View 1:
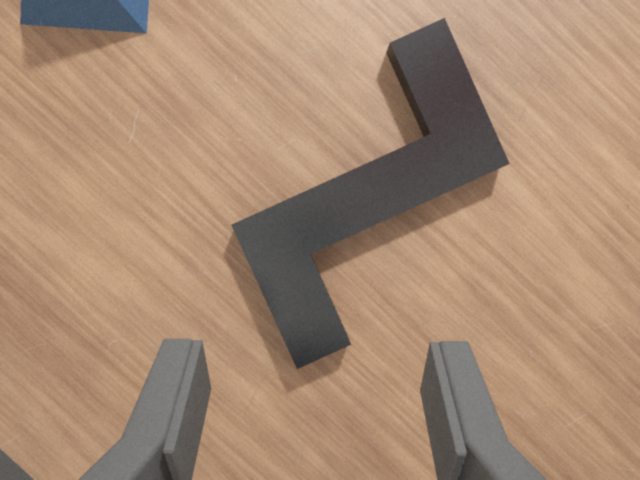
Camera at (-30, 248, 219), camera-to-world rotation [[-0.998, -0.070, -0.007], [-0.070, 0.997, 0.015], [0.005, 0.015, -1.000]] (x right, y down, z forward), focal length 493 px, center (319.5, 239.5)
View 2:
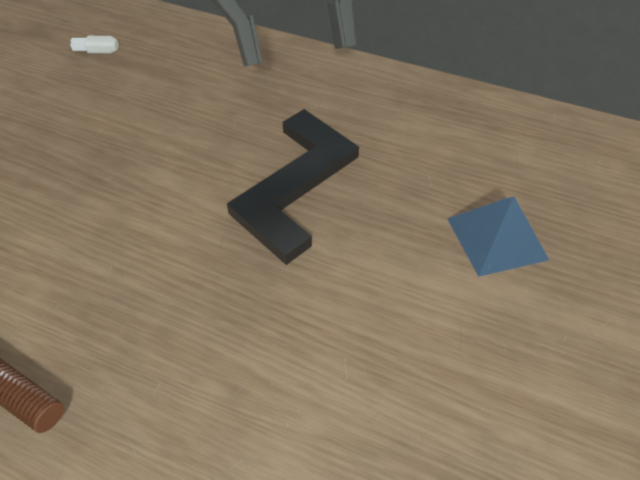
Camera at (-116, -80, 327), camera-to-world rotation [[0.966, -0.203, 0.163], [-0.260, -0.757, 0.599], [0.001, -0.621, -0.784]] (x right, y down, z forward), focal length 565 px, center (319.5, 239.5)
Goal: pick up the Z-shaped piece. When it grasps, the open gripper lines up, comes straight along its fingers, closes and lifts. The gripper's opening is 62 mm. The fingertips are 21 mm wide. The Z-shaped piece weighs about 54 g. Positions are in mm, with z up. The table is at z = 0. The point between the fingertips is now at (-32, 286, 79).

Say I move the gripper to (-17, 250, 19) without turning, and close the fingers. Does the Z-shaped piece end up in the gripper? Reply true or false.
false

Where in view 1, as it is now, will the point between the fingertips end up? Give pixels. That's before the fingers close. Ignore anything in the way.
(284, 236)

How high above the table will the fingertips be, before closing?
19 mm

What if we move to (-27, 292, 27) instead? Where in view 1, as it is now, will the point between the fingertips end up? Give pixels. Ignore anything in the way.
(301, 343)

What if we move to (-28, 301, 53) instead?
(298, 387)
